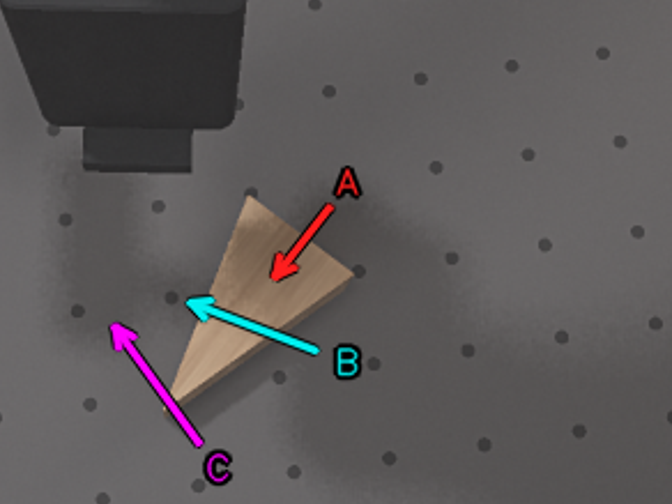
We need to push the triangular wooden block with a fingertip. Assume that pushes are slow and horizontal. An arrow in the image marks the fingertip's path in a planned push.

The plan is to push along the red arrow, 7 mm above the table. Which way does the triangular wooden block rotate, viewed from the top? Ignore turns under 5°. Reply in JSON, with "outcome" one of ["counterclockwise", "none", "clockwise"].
{"outcome": "none"}
